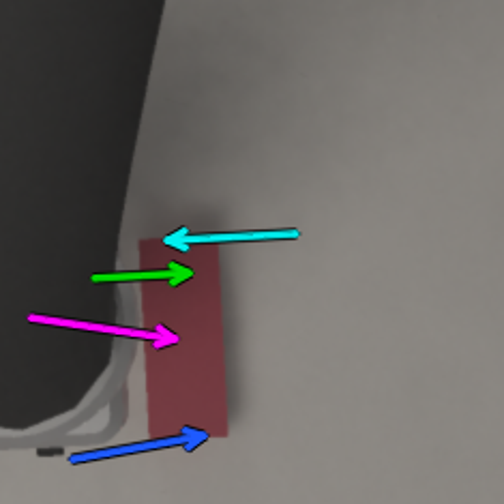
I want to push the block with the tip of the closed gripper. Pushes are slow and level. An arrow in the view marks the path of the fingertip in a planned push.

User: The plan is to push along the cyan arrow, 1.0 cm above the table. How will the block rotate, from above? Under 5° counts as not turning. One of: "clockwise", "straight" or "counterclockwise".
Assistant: counterclockwise
